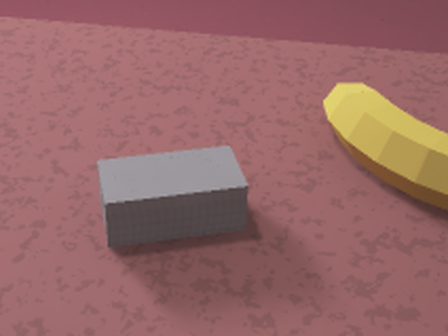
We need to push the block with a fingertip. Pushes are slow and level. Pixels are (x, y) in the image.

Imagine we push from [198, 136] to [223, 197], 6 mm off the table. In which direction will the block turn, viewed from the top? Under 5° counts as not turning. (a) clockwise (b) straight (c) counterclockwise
a
